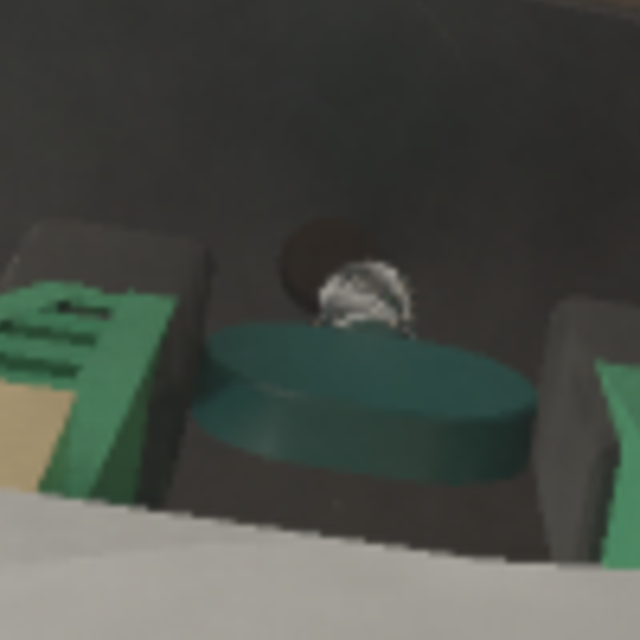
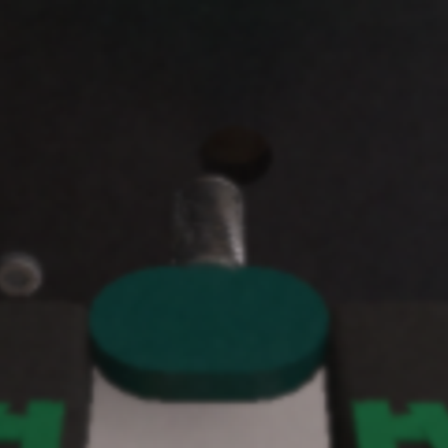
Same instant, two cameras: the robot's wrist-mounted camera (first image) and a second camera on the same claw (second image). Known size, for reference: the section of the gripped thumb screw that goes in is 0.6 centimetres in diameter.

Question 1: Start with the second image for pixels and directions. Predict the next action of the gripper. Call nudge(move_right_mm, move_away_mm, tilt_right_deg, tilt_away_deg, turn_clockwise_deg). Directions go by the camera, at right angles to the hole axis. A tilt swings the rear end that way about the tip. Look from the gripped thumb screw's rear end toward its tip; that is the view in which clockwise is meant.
nudge(2.5, 0.1, 0, 0, 0)
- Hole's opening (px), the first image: (330, 267)
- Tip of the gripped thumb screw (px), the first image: (367, 305)
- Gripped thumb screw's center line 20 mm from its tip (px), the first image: (365, 411)
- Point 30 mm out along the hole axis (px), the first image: (318, 420)
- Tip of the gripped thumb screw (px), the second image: (208, 201)
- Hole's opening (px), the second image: (235, 156)
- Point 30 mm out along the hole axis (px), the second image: (241, 374)
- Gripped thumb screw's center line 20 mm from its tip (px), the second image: (208, 350)
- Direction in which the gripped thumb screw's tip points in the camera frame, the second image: [0.00, -0.42, 0.91]
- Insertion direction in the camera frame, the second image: [0.00, -0.42, 0.91]
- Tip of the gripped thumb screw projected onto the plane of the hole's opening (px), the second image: (208, 156)
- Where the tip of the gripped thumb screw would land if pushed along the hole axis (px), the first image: (368, 274)
